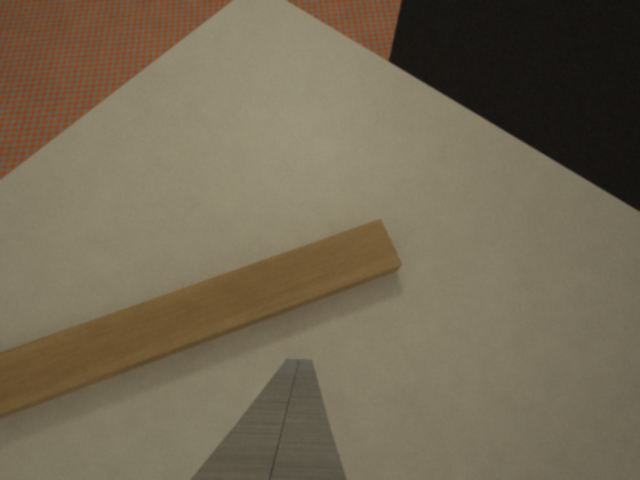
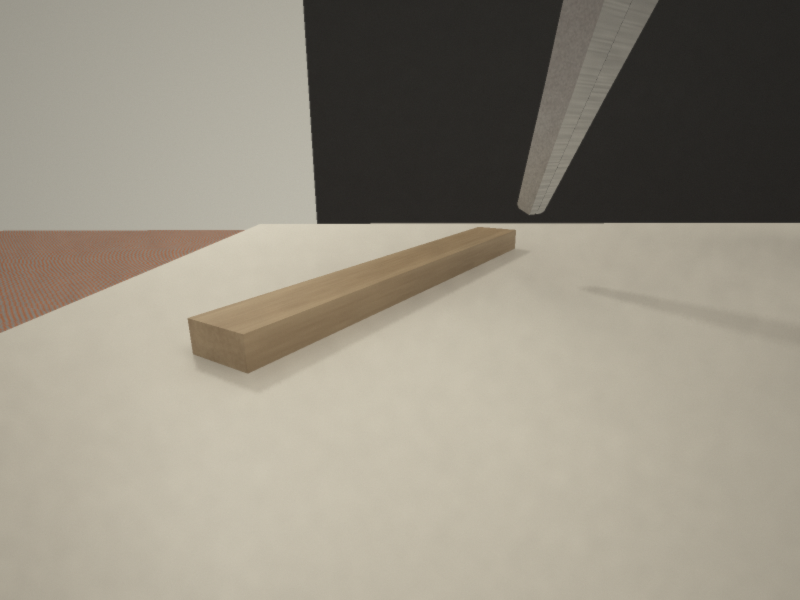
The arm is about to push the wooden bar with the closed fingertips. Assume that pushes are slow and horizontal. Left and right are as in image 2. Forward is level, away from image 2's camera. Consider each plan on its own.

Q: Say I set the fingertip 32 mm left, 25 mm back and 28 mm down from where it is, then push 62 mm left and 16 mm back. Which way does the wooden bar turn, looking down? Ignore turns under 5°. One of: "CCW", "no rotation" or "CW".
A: CW

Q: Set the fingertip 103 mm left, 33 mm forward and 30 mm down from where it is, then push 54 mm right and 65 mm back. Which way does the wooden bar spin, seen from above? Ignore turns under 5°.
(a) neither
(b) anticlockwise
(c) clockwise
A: c

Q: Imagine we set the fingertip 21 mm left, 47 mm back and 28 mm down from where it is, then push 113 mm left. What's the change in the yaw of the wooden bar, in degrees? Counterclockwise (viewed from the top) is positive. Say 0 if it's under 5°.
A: -23

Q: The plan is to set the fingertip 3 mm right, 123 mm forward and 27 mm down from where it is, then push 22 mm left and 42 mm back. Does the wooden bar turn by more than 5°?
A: No.

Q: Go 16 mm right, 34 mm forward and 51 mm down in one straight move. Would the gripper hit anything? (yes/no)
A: yes

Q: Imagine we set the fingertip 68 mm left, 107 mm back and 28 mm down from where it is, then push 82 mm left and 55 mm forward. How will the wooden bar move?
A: It slides, and turns clockwise by about 25° (seen from above).

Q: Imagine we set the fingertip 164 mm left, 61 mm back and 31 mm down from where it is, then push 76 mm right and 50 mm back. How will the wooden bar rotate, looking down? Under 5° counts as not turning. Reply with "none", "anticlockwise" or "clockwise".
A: anticlockwise

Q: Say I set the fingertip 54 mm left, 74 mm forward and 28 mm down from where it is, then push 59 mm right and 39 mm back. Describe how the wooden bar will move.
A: It slides, and turns clockwise by about 20° (seen from above).

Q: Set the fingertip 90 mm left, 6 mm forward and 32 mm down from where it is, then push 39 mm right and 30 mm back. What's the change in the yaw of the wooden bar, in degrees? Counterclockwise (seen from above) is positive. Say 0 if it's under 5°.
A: -19
